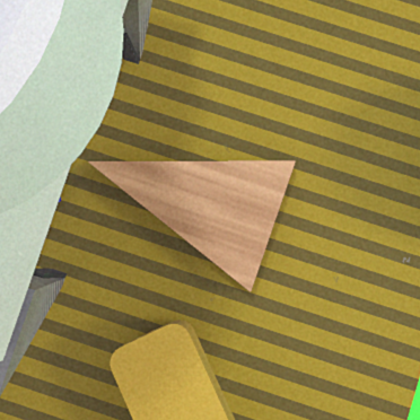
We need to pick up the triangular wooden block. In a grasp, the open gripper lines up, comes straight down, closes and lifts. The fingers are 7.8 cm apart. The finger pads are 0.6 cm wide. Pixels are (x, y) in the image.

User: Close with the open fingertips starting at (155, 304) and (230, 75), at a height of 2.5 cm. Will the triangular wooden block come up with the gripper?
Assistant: No.
